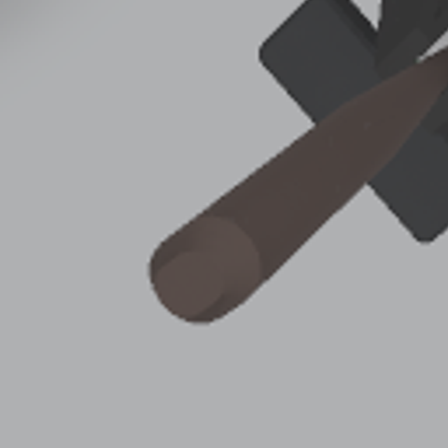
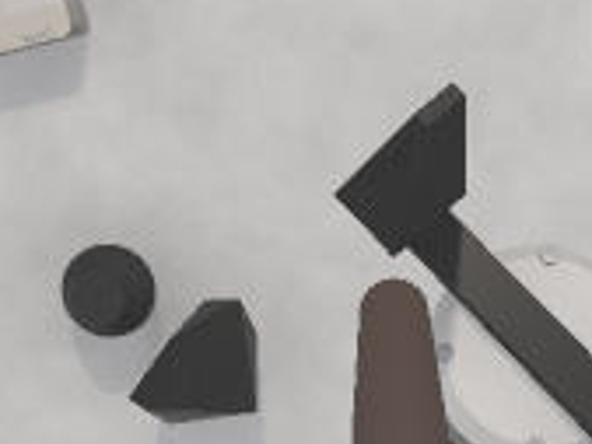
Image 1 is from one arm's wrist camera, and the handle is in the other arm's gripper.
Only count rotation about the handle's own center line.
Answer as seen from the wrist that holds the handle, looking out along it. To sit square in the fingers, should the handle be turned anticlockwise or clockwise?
Clockwise
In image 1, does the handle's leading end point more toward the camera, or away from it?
Toward
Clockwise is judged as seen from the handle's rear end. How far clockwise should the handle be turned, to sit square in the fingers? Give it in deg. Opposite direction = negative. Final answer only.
7
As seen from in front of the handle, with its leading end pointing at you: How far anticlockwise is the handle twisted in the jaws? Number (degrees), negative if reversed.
-7
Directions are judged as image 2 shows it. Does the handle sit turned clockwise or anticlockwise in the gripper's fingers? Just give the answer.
Anticlockwise
